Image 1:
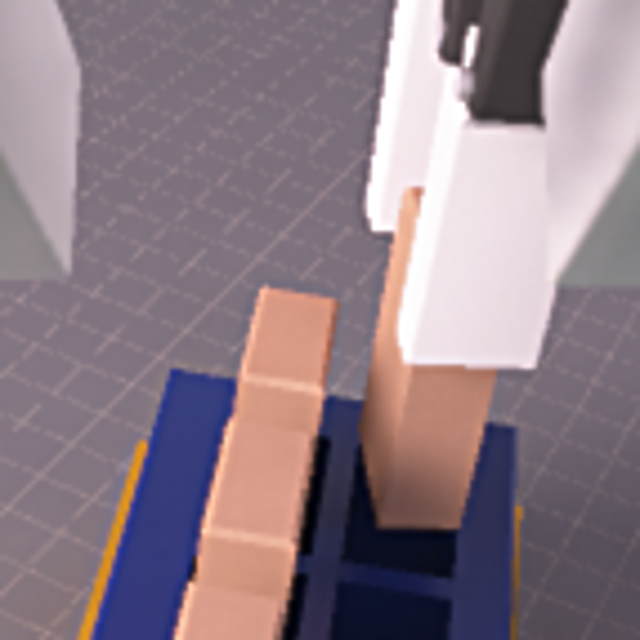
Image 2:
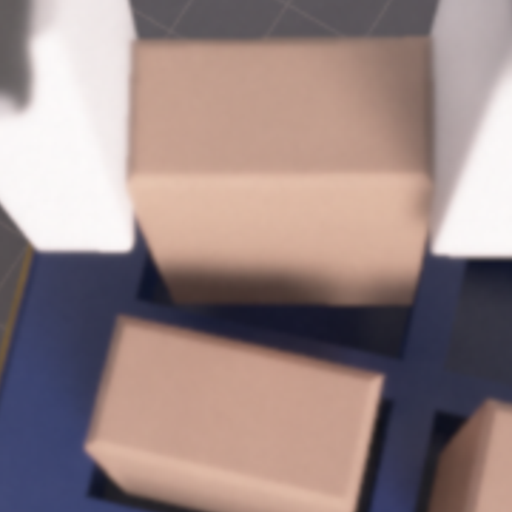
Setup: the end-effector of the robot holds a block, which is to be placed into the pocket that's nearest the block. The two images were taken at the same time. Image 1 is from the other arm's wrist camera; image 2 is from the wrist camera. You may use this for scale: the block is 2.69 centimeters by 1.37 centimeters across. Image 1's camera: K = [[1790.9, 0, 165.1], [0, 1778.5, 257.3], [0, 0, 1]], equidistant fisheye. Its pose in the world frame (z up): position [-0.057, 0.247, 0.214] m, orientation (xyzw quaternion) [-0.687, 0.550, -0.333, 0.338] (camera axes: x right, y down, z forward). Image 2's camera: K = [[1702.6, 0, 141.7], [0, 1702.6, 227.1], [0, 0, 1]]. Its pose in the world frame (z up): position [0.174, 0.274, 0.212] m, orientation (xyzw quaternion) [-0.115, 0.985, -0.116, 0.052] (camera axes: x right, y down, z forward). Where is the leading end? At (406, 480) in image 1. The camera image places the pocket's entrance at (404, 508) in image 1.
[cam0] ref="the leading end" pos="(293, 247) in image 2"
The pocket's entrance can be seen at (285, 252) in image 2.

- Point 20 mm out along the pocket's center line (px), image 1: (423, 420)
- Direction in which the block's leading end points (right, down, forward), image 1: [-0.09, 0.85, 0.52]
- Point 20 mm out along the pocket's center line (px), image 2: (286, 211)
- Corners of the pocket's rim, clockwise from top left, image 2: (172, 148), (436, 205), (403, 360), (134, 299)
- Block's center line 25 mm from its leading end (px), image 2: (287, 188)
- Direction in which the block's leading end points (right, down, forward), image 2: [0.11, 0.25, 0.96]
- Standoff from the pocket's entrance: 7.1 mm
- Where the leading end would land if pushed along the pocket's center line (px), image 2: (292, 260)
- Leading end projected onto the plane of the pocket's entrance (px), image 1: (399, 511)
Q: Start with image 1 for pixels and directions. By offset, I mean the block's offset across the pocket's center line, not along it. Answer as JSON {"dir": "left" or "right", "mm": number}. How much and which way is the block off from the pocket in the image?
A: {"dir": "left", "mm": 0.7}
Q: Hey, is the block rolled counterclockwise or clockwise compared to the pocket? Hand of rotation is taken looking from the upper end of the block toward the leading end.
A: Counterclockwise
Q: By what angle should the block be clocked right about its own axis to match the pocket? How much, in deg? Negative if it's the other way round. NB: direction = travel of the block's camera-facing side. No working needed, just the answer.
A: -12
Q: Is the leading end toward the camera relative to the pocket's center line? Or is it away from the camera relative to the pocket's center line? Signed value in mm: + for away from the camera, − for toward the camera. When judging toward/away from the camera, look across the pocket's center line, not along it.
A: -1.1
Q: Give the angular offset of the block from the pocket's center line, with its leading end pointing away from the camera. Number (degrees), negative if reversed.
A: -2
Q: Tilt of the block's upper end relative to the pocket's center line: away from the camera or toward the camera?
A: Away
